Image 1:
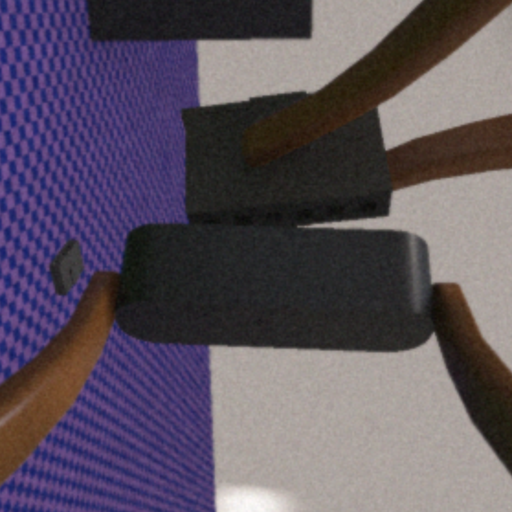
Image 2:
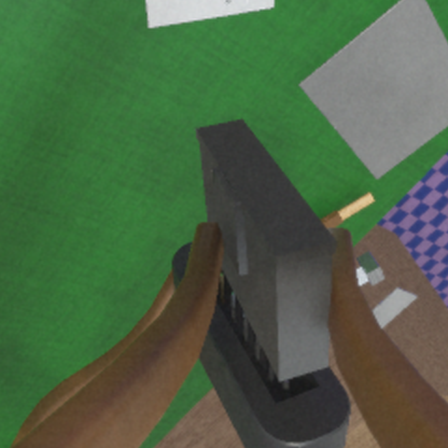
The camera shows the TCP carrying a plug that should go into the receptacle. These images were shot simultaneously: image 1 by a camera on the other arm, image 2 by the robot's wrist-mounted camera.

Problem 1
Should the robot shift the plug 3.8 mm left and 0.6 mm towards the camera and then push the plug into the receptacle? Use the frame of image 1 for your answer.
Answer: Not yet. Tilt the plug's back end 6° right, pivoting on its leading end. Twist it 5° counterclockwise, as seen from its back end. Then make that move, and slide it straight in.
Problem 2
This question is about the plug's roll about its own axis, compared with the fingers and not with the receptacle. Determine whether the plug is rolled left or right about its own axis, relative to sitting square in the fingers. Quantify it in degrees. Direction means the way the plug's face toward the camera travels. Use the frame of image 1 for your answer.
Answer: 22° right
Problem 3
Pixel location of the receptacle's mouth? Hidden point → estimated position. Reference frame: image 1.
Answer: (268, 251)
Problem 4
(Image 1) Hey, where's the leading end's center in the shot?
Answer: (289, 215)
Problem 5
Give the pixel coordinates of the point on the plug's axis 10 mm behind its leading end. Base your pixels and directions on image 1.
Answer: (285, 174)
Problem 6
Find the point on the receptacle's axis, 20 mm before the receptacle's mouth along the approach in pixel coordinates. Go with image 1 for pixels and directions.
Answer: (271, 166)
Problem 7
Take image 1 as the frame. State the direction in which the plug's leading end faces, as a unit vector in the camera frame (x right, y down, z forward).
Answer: [0.05, 0.89, -0.45]
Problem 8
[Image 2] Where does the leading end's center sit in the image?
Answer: (262, 300)
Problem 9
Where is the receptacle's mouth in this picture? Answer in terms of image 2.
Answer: (251, 318)
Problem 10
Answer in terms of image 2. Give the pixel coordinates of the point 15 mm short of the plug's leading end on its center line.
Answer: (259, 234)
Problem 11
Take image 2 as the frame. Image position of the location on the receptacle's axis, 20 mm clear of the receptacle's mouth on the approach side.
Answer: (251, 242)
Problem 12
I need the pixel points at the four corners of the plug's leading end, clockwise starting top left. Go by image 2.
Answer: (210, 246), (249, 236), (328, 368), (279, 382)
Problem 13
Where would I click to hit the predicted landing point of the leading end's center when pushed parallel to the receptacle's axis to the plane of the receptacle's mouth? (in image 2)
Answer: (262, 330)
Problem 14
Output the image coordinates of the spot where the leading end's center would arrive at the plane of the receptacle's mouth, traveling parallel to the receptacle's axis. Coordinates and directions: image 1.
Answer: (288, 253)
